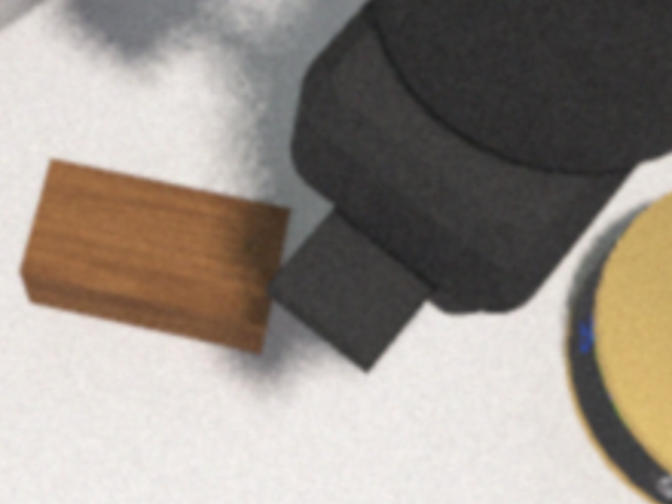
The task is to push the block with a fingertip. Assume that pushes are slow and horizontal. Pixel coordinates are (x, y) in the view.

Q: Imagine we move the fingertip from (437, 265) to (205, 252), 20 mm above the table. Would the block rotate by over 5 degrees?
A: No
